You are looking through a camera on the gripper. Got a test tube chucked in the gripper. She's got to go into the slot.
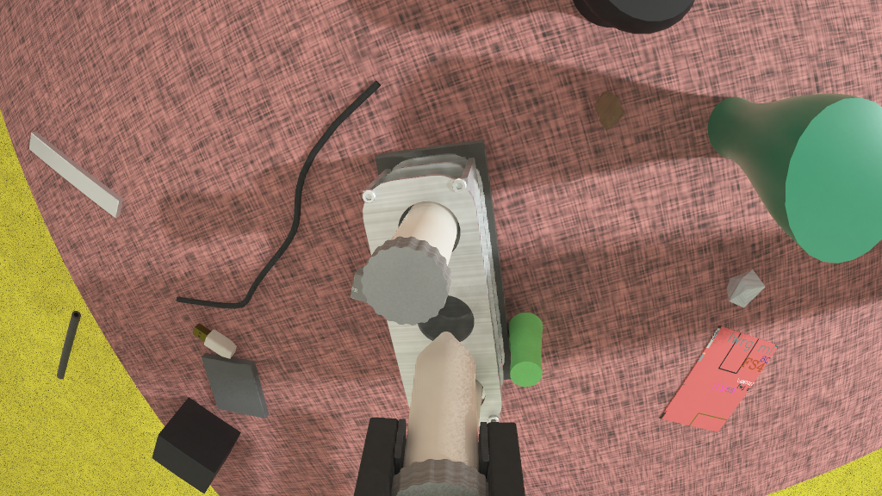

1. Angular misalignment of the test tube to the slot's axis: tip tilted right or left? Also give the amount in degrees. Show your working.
Tip at (446, 337)
50 mm back along its center line: (443, 410)
If it were straight, that would be at (428, 409)
The difference has a component of 14.6 px right
At about 2.68 px/mm, that's 14.6 / 2.68 = 5.4 mm
Its tail end leans asin(5.4 / 50) = 6° that way, so its tip points left
Answer: 6 degrees left
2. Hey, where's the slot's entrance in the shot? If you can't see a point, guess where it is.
(445, 320)
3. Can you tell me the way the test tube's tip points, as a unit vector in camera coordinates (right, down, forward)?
[0.03, -0.40, 0.92]
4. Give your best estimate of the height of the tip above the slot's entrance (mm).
15.7
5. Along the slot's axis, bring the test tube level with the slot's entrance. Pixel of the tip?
(450, 319)
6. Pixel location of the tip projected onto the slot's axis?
(440, 338)
